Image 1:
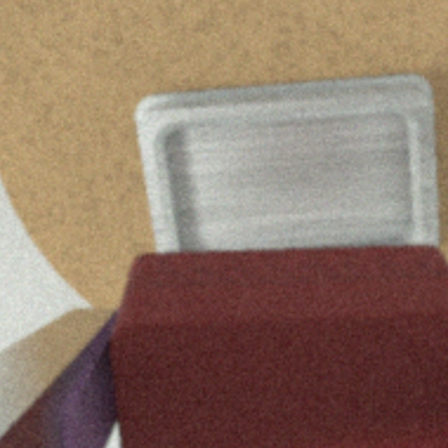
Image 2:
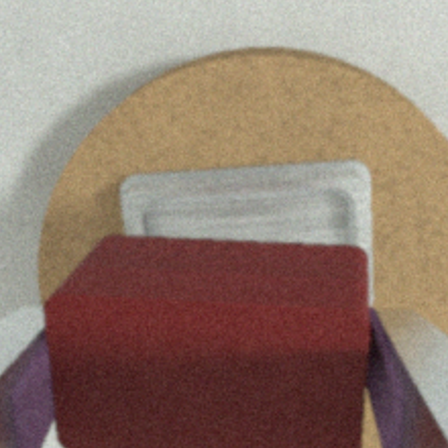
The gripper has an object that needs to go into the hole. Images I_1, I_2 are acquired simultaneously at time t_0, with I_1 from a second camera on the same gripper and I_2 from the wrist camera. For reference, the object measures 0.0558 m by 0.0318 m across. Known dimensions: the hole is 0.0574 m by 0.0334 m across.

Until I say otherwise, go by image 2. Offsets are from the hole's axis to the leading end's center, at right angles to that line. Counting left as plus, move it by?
-2.2 mm
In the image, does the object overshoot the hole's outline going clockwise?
Yes.
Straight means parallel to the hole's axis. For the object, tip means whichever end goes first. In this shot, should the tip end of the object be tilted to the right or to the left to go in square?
It should be tilted to the left.
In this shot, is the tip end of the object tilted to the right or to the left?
It's tilted to the right.
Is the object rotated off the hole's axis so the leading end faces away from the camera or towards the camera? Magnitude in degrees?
1° towards
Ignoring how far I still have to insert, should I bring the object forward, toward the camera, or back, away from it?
I should bring it back.
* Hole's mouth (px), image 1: [291, 192]
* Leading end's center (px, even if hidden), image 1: [290, 329]
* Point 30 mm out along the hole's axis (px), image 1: [288, 230]
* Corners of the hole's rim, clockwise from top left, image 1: [159, 132], [408, 111], [415, 249], [180, 268]
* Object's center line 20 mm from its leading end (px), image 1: [298, 377]
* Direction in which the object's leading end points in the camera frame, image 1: [-0.13, -0.36, 0.92]
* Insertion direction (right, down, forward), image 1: [-0.04, -0.38, 0.93]
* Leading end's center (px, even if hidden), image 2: [232, 310]
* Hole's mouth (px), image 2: [248, 258]
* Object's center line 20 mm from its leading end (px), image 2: [216, 352]
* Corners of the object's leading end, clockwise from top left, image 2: [100, 235], [367, 247], [358, 383], [109, 367]
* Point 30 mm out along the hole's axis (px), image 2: [243, 299]
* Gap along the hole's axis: 59.8 mm
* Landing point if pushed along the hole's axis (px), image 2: [244, 226]
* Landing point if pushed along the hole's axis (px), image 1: [296, 230]
